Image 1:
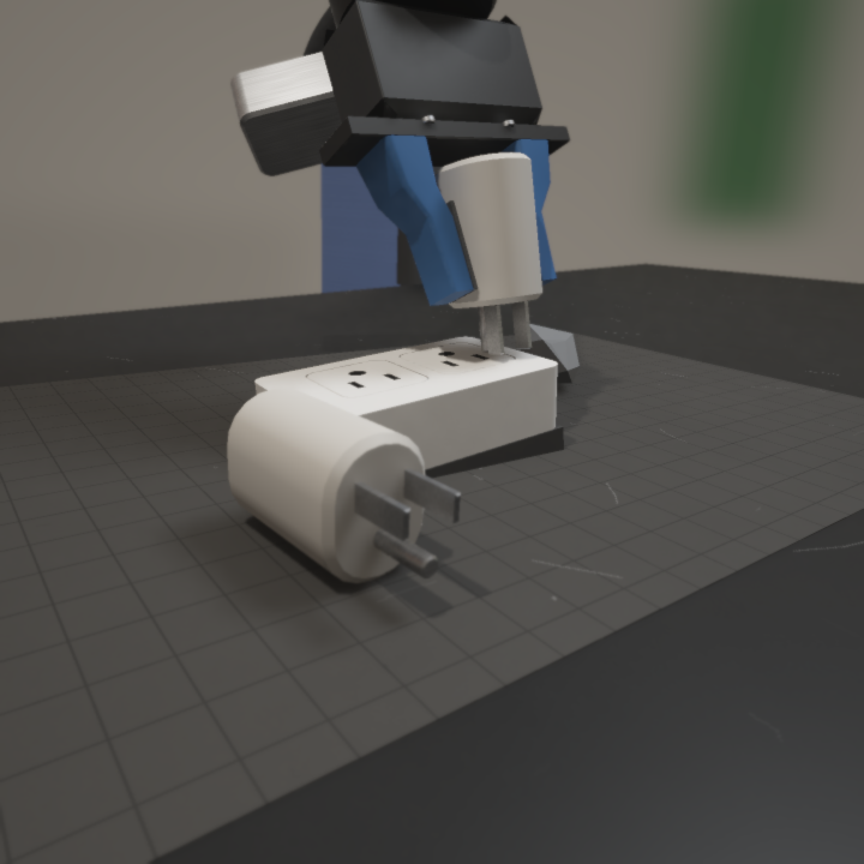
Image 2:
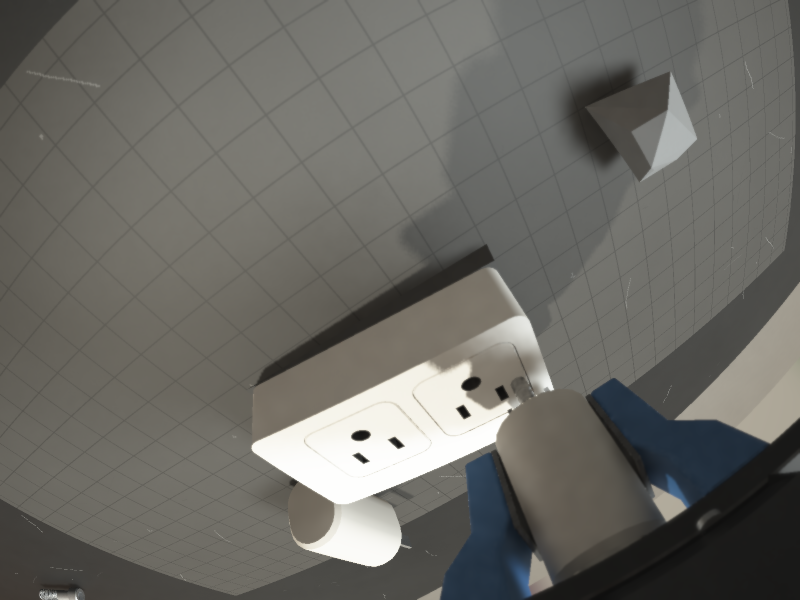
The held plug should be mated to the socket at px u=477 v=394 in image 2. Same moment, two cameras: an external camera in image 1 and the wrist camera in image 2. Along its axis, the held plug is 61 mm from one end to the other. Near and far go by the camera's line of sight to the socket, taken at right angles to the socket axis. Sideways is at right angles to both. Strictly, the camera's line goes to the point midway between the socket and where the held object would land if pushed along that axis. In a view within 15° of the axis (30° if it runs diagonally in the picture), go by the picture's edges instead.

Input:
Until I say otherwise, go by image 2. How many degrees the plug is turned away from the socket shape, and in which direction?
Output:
4° counterclockwise
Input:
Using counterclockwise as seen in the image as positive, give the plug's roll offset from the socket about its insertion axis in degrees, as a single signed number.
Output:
4
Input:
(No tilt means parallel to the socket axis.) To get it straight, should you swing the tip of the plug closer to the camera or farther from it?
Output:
closer
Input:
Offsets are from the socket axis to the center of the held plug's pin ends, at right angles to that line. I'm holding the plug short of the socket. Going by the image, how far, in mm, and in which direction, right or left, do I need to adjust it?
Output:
12.5 mm, left
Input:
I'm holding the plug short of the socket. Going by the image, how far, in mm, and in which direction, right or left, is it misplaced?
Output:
12.5 mm, right
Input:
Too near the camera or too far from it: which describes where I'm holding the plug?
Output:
Too far from it.
